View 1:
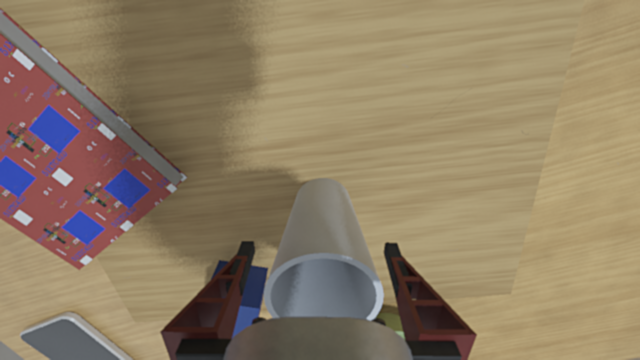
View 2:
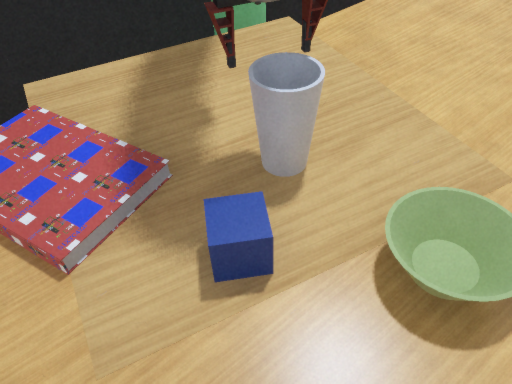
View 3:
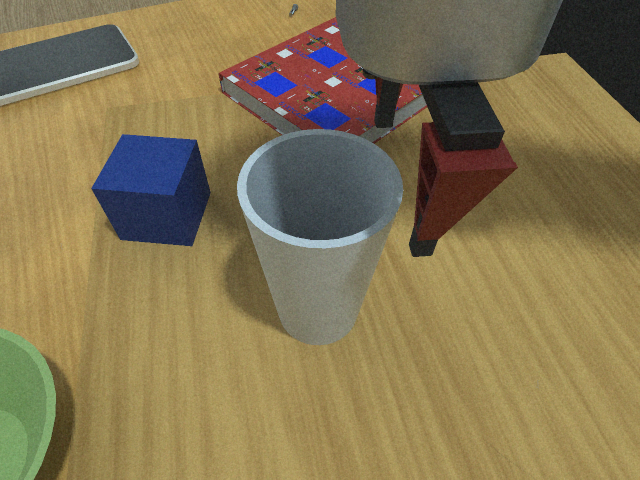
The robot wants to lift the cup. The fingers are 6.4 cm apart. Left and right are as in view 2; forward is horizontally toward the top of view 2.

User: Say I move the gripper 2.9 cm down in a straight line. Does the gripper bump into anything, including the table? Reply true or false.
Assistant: false
